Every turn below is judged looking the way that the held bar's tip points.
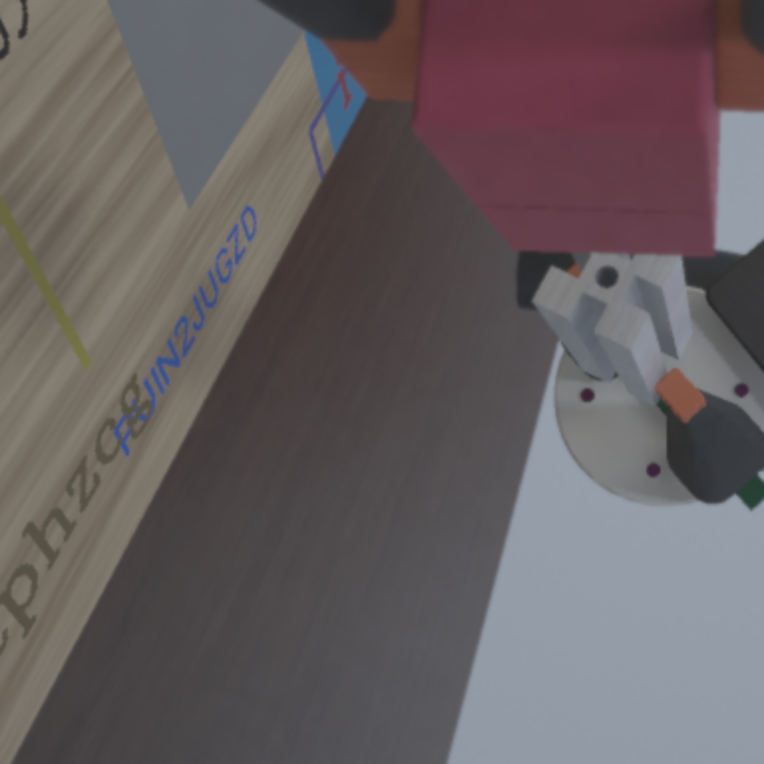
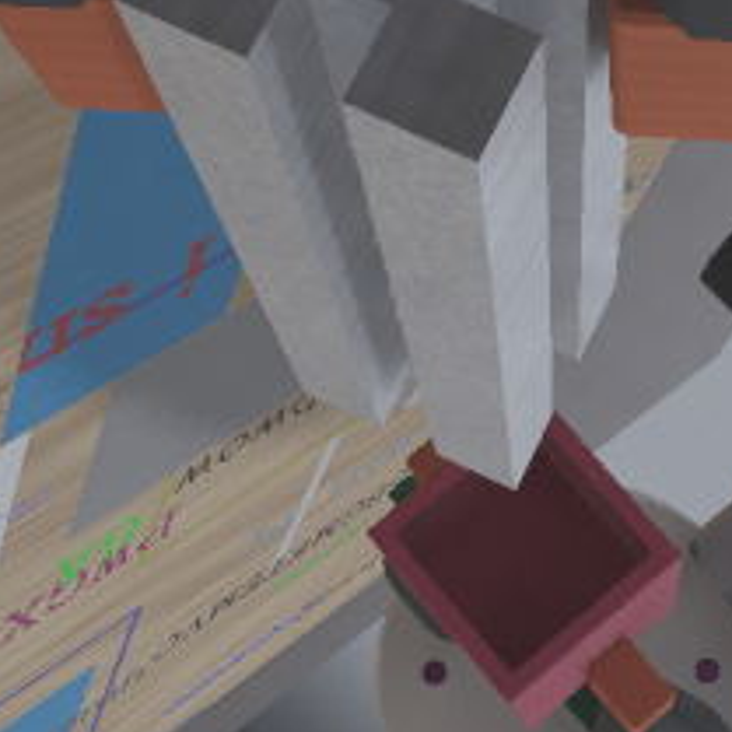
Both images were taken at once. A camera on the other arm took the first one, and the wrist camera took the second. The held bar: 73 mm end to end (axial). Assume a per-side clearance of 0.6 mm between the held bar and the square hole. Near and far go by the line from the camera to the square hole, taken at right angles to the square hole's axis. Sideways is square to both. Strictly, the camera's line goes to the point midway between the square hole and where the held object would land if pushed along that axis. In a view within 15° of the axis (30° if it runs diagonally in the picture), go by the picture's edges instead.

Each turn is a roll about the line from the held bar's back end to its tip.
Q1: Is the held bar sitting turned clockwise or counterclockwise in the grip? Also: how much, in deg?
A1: clockwise, 22°
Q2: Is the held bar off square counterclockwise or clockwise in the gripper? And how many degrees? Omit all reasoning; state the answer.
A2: clockwise, 22°
